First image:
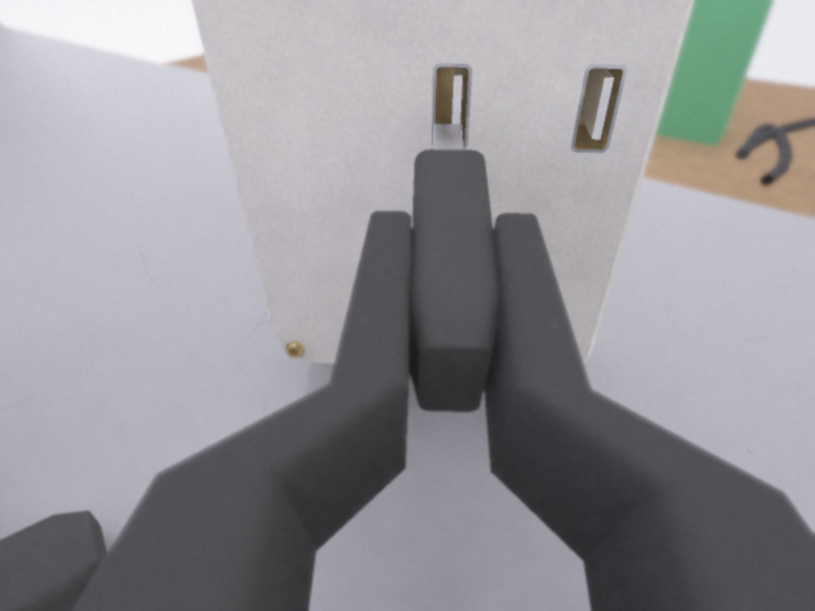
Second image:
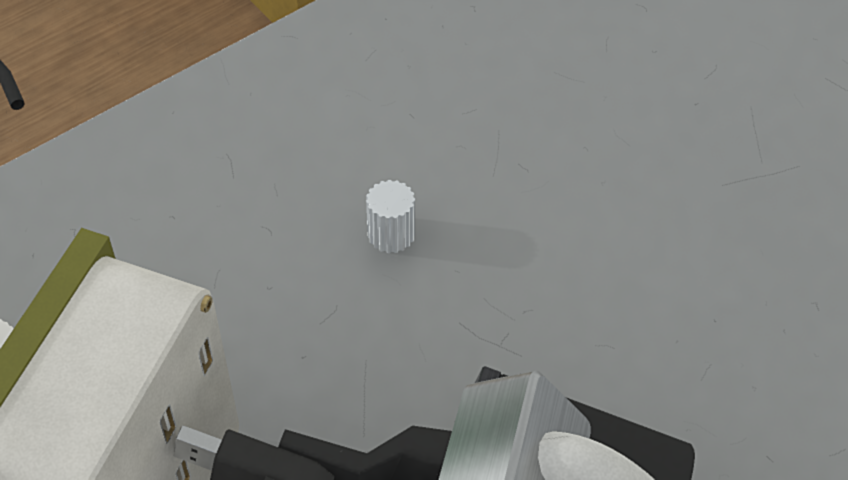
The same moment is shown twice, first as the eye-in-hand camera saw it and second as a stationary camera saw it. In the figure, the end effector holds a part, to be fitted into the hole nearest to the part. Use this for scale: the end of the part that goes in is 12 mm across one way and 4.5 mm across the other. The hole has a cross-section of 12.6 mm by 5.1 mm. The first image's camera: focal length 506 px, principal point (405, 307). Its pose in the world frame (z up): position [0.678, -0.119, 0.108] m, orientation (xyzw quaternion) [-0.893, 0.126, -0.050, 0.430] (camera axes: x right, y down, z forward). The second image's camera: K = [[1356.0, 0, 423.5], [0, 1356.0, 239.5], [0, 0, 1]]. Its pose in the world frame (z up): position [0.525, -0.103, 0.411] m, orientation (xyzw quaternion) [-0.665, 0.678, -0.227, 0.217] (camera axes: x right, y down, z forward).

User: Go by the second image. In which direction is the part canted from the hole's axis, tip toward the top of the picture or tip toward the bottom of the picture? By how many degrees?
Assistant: up, 1°

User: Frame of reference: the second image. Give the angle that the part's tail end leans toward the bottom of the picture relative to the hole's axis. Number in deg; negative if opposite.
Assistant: 1

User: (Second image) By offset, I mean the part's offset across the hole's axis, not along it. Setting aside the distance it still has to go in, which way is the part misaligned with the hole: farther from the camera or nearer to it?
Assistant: Farther

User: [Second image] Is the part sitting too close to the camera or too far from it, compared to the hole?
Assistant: Too far

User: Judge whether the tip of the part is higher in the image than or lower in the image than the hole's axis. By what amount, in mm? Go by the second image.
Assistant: lower, 3.4 mm

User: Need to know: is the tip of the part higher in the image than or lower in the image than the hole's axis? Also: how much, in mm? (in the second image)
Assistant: lower, 3.4 mm

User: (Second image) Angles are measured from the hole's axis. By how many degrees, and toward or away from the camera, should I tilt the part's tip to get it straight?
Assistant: 13 degrees, away from the camera.

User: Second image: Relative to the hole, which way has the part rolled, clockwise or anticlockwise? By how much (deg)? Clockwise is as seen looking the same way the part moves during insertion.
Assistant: clockwise, 2°

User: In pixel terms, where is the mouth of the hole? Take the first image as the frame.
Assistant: (451, 108)

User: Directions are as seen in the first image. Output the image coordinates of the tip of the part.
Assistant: (445, 155)

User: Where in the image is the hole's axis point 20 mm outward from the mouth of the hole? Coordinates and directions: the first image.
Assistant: (444, 156)

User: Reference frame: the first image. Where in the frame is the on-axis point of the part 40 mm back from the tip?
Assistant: (451, 350)

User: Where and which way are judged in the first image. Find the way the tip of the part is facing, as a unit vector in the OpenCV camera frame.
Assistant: [0.03, -0.77, 0.64]

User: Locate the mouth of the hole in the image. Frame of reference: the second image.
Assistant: (168, 424)

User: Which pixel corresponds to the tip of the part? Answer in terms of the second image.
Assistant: (177, 440)

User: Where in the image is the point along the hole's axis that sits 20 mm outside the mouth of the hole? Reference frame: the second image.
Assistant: (233, 447)

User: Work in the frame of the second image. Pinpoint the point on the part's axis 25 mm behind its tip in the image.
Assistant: (261, 472)

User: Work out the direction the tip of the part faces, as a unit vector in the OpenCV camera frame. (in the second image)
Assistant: [-0.94, -0.35, 0.00]

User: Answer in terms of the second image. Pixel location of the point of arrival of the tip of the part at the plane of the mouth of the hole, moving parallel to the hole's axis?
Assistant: (170, 438)

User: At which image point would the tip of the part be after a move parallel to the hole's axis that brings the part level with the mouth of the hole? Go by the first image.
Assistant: (446, 150)

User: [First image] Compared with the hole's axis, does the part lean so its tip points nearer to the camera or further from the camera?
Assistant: nearer

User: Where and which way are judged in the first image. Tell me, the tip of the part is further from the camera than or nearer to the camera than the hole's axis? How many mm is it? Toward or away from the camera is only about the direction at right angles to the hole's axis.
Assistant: further, 7.2 mm
